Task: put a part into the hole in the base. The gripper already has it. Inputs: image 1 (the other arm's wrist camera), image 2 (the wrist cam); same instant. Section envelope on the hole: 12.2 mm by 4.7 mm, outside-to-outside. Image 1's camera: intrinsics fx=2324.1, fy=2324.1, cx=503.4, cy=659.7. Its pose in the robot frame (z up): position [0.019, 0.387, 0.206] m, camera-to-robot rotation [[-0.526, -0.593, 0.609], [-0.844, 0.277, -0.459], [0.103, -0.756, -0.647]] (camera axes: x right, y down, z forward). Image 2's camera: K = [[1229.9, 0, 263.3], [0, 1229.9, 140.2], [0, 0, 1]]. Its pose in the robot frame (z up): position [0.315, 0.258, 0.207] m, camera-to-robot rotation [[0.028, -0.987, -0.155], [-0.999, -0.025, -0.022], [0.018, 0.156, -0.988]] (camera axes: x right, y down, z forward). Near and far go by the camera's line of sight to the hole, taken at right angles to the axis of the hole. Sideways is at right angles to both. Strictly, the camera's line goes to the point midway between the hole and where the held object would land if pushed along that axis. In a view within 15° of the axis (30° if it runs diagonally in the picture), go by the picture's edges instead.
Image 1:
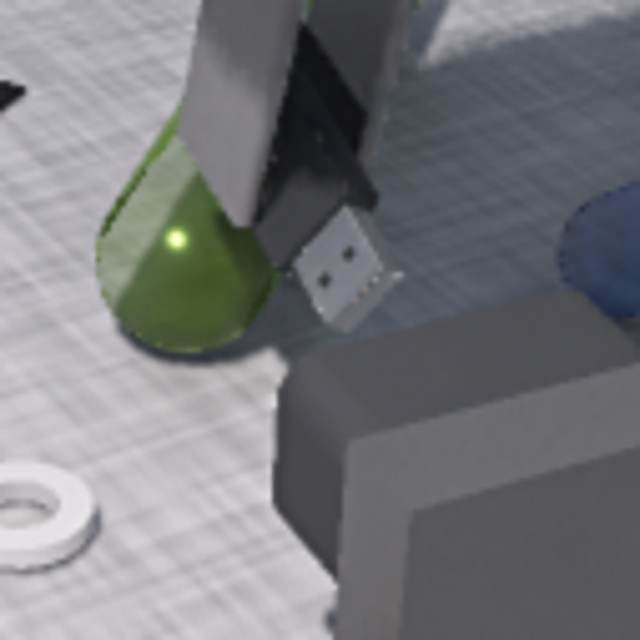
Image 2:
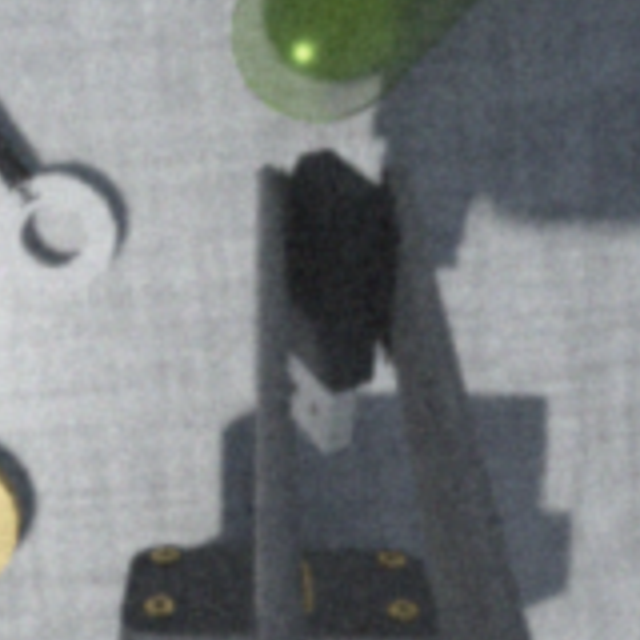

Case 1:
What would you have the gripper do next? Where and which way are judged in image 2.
Tilt the part's tail end 2.4 degrees to the left and 18.3 degrees further from the camera, pivoting on its tip. Turn it 29.8 degrees clockwise, as seen from its tail end. Move the part 3.0 mm to the left. Then push it straight in.

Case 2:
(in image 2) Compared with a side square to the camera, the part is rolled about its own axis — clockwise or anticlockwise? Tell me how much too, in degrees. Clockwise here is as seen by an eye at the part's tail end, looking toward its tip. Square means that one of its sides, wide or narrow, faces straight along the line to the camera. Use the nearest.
35.8 degrees anticlockwise

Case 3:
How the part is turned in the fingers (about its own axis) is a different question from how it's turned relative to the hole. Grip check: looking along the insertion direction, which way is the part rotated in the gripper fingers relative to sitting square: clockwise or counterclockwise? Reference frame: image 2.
Counterclockwise
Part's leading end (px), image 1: (366, 302)
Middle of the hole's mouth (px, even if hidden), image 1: (441, 406)
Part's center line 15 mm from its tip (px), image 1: (319, 220)
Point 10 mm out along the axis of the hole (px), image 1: (402, 365)
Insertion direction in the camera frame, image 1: [0.53, 0.59, -0.61]
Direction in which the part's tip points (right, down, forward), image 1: [0.45, 0.81, -0.38]
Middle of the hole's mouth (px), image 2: (288, 585)
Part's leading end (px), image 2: (315, 425)
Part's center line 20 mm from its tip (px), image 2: (325, 310)
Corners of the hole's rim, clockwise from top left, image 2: (271, 564), (302, 565), (307, 607), (273, 607)
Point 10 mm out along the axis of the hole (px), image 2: (290, 521)
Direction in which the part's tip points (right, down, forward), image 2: [-0.05, 0.89, 0.46]
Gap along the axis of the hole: 24.9 mm
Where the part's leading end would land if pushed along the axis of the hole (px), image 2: (309, 586)
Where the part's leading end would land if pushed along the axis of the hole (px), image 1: (461, 399)

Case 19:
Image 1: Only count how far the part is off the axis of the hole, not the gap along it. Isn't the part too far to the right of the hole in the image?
Yes

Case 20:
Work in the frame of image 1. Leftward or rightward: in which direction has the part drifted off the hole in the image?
Rightward
